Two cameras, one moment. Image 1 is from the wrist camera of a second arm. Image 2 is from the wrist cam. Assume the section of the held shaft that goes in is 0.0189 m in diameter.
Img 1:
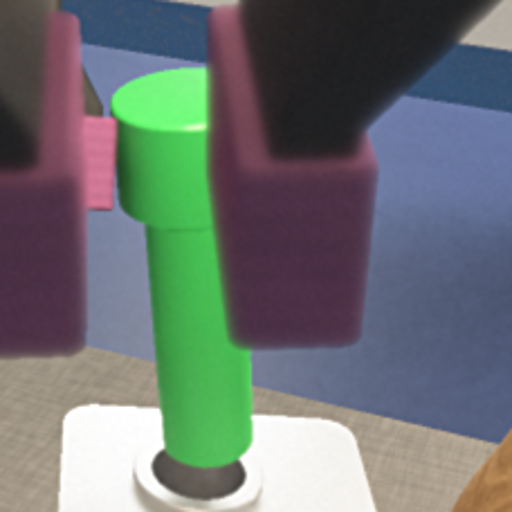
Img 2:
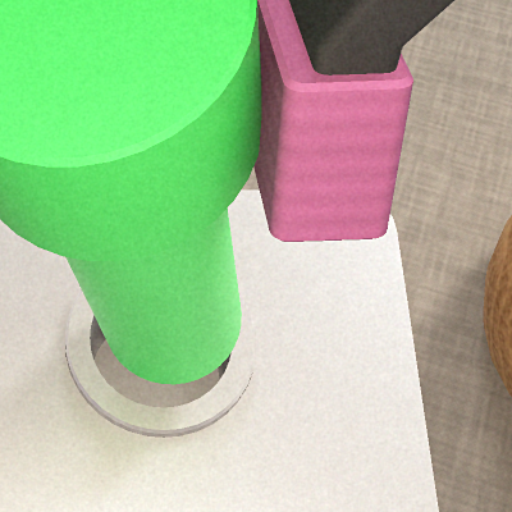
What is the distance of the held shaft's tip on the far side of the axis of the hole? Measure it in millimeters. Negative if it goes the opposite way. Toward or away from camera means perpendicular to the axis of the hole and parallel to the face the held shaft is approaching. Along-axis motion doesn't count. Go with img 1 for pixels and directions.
0.4

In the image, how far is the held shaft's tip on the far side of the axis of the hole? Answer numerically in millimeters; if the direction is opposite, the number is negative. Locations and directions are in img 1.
0.4

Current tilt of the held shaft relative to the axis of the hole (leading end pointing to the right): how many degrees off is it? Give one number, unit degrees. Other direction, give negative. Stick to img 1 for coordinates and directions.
9

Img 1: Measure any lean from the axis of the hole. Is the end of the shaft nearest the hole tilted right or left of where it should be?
right

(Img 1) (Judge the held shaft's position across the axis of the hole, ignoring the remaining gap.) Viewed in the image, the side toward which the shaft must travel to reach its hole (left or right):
Left

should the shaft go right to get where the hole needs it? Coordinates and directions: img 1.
no

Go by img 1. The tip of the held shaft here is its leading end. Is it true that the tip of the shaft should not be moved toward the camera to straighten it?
No

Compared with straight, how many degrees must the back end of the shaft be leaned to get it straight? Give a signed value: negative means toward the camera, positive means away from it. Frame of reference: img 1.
+3°

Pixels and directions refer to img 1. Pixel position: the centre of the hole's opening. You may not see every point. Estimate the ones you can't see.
[198, 469]

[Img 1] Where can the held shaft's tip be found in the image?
[208, 441]

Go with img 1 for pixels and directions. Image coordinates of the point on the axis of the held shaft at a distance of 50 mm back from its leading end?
[195, 228]

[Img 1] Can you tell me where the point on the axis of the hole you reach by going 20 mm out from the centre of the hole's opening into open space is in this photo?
[208, 389]

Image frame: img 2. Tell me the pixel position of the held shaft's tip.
[172, 318]

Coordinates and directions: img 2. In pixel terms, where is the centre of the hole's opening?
[160, 337]

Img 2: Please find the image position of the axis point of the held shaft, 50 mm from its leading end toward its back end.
[123, 157]

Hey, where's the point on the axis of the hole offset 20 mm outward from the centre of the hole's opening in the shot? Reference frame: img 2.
[168, 284]

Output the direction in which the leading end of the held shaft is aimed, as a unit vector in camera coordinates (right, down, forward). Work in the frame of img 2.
[0.19, 0.44, 0.88]

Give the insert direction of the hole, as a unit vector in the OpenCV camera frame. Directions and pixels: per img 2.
[0.03, 0.48, 0.88]

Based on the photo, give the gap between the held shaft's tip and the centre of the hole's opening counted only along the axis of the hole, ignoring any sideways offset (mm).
7.2 mm

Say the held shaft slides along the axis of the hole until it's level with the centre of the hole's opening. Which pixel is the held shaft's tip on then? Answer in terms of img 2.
[169, 336]

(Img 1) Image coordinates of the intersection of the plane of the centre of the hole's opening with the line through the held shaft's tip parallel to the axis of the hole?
[204, 469]
